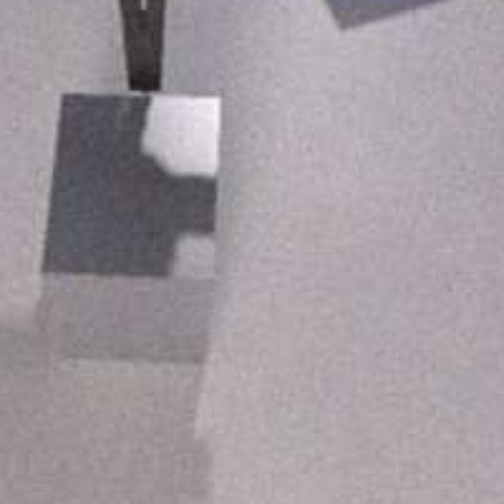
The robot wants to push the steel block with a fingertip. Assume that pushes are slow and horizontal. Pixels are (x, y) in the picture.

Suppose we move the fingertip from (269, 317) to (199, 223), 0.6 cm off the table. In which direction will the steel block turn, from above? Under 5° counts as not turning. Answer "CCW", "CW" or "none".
CCW
